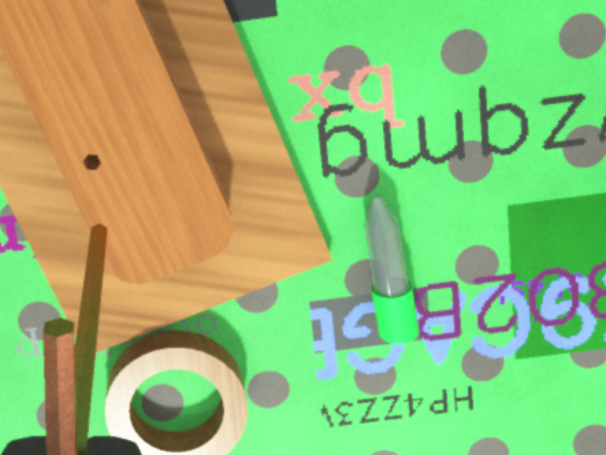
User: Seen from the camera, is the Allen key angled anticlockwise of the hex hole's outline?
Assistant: No

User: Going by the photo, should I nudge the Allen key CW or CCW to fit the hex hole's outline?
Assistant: Nudge it 23.5° CCW.

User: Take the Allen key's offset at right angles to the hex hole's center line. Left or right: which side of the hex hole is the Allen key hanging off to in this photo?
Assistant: right

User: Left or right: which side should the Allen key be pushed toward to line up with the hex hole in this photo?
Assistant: left
